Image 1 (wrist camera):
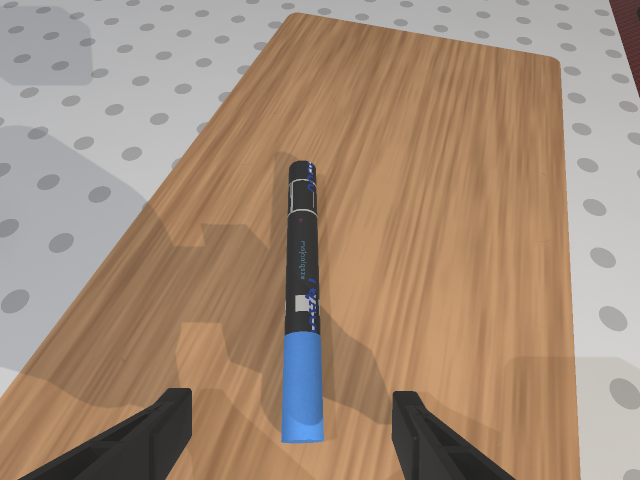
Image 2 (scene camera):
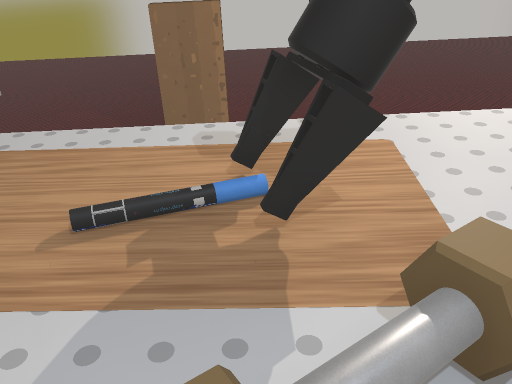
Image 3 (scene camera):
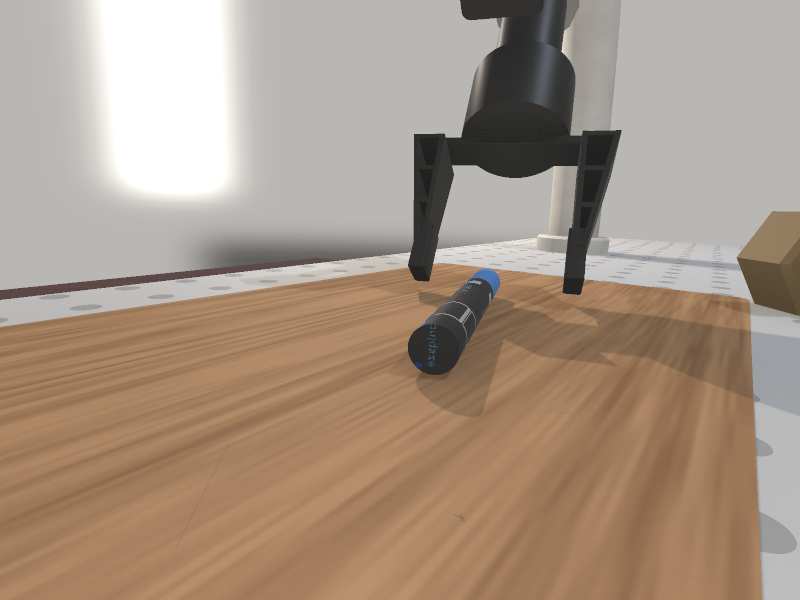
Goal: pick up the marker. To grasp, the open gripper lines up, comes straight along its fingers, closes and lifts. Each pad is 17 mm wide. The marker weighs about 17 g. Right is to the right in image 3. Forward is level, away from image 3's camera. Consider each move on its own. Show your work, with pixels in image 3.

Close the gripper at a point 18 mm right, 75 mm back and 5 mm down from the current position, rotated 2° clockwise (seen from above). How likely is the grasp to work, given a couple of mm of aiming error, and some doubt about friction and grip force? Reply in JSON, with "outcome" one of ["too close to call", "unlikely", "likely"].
Open fingertips: (478, 312) and (679, 335)
Their height above the table: 6 mm
Way in: a finger hits the marker at (474, 283).
Answer: {"outcome": "unlikely"}

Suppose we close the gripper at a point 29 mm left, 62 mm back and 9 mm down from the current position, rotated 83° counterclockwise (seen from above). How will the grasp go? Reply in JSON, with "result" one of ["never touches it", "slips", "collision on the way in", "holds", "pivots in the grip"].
Open fingertips: (417, 342) and (477, 305)
Their height above the table: 2 mm
Way in: a finger hits the marker at (471, 278).
Answer: {"result": "collision on the way in"}

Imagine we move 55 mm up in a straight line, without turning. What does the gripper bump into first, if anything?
Path of the gripper's tip: (491, 279) to (499, 180)
Height above the table: 11 mm to 66 mm
Nothing is in the way.
Answer: Nothing

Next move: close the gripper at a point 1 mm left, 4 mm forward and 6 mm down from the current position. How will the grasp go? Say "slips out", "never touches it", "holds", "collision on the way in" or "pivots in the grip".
Open fingertips: (424, 283) and (558, 294)
Their height above the table: 5 mm
Way in: a finger hits the table at (572, 303).
Answer: collision on the way in

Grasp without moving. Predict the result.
Open fingertips: (426, 274) and (563, 285)
Their height above the table: 11 mm
Way in: clear.
The fingers overlap it by 9 mm from their tips.
Width at the pads: 15 mm
Once gripped, the pads press on it head-on.
Weight: about 17 g
Center of mass: (468, 304)
The pads can hold that.
Answer: It's held firmly, and lifts cleanly.

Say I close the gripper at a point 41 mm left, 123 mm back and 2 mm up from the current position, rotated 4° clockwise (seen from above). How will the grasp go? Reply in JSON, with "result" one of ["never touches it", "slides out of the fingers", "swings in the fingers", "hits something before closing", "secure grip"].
Open fingertips: (328, 318) and (573, 354)
Their height above the table: 13 mm
Way in: clear.
The fingers overlap it by 10 mm from their tips.
Width at the pads: 15 mm
Once gripped, the pads press on it about 10° from head-on.
Weight: about 17 g
Center of mass: (468, 304)
The pads can hold that.
Answer: {"result": "secure grip"}

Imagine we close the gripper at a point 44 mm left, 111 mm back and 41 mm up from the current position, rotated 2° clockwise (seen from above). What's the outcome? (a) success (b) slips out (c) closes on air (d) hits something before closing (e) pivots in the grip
Open fingertips: (323, 199) and (562, 206)
Their height above the table: 52 mm
Way in: clear.
Between the pads: nothing. They close 54 mm to the side of it.
Answer: c

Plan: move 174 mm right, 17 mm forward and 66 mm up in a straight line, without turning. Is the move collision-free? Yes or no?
Path of the gripper's tip: (491, 279) to (794, 172)
Height above the table: 11 mm to 77 mm
After 118 mm, a finger hits the dumbbell at (776, 223).
Answer: No
